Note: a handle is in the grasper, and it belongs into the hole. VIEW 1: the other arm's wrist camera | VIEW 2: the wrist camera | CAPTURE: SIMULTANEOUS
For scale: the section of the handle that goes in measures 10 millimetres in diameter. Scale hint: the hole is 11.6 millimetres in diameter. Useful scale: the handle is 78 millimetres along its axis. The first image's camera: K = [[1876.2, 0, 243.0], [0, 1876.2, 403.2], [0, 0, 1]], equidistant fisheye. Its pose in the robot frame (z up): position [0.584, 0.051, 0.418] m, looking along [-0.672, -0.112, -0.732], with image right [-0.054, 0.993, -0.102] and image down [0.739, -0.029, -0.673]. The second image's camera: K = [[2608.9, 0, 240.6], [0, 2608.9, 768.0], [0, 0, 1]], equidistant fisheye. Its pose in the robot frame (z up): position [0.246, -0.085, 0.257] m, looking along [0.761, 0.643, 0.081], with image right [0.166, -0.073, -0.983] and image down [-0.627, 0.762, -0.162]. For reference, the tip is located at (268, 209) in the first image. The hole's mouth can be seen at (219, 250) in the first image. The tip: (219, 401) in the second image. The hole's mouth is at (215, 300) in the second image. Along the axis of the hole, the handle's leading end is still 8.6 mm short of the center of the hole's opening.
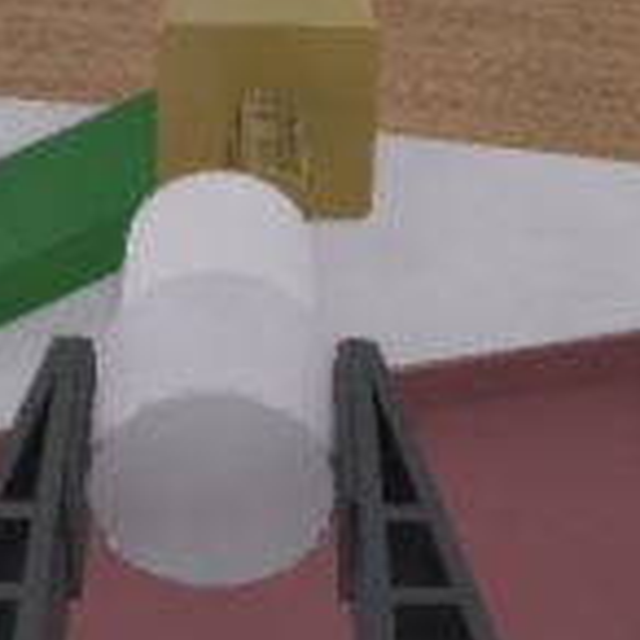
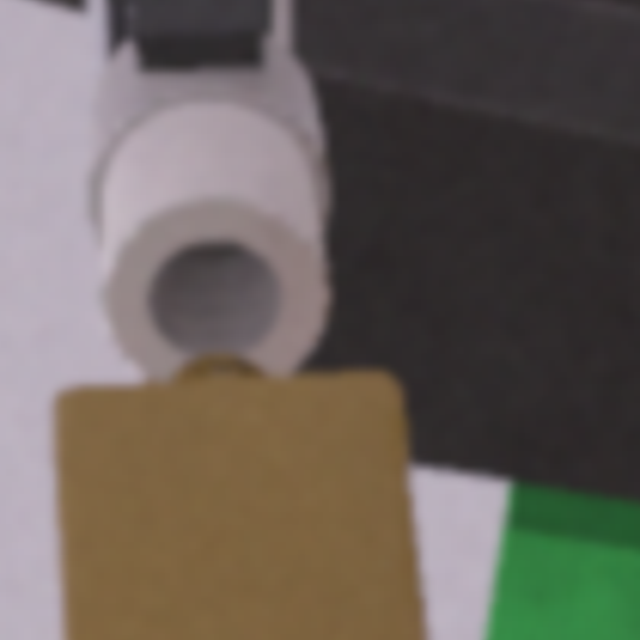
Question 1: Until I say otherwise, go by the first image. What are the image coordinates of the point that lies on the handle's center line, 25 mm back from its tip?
(266, 108)
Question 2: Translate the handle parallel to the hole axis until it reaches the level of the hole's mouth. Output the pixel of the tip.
(268, 250)
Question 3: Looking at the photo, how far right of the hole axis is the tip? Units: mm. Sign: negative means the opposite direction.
5.2
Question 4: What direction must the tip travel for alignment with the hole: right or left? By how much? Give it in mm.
5.2 mm left
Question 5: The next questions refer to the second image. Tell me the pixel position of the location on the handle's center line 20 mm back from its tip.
(229, 524)
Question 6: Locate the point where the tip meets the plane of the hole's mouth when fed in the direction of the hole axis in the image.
(216, 354)
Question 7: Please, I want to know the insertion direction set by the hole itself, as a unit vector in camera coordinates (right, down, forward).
[-0.04, -0.59, 0.80]
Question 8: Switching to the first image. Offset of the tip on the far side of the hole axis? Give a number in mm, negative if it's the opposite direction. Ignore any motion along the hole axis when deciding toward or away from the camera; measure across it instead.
-0.1
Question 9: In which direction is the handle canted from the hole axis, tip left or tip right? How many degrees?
0.0°
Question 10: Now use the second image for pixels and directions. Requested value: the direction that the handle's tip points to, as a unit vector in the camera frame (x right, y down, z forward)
[-0.05, -0.59, 0.80]
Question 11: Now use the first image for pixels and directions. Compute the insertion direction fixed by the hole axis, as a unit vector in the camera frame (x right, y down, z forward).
[-0.01, 0.59, -0.81]
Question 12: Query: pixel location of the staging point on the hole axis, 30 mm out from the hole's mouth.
(223, 120)
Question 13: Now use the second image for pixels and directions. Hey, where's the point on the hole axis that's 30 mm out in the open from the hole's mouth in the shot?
(226, 475)
